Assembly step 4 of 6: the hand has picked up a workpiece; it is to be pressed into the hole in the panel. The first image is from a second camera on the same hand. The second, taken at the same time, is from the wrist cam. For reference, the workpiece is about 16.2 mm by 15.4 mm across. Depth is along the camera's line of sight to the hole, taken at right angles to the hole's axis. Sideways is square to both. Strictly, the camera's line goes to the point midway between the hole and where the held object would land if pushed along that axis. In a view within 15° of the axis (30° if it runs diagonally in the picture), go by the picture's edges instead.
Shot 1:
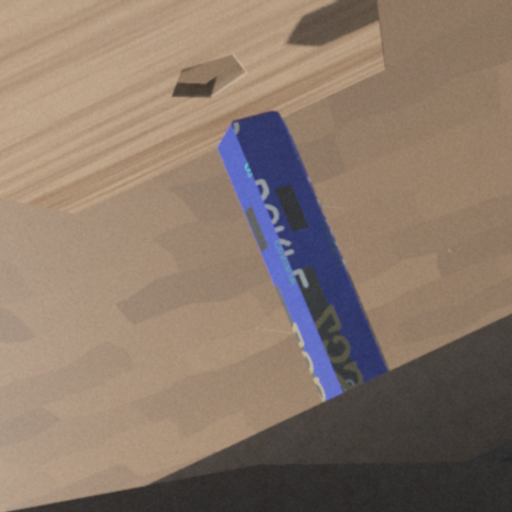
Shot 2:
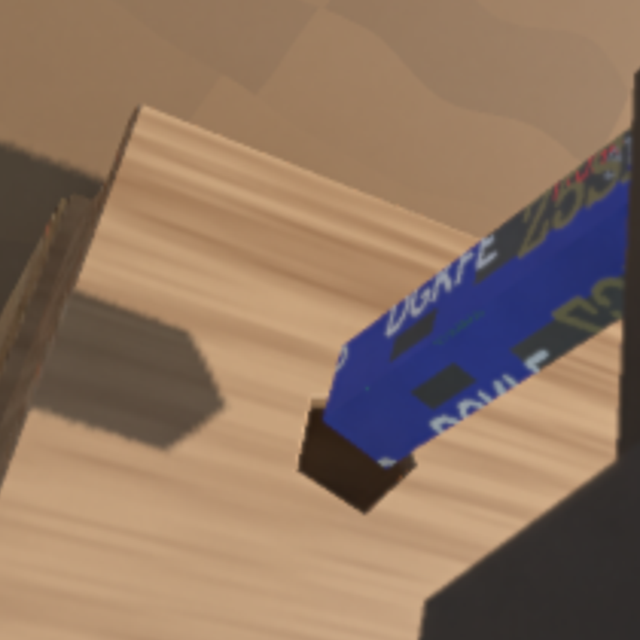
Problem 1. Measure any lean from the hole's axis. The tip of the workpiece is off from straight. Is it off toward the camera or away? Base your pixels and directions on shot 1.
away
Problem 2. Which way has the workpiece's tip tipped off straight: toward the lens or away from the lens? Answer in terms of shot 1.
Away from the lens, by 4°.
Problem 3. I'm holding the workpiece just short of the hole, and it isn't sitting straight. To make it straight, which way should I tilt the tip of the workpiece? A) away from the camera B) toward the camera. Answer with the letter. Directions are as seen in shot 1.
B
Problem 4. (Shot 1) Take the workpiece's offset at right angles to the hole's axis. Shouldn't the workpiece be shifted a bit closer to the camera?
No
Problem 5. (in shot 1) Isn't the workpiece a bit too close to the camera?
Yes
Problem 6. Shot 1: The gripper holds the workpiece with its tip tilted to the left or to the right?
The tip is tilted to the right.
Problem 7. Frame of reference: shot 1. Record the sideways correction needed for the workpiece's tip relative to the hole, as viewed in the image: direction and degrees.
Left, 3°
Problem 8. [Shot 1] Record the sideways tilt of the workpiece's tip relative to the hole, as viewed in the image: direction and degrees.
Right, 3°
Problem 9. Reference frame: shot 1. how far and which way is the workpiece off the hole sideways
3.7 mm right
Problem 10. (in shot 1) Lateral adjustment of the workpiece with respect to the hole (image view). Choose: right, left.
Left
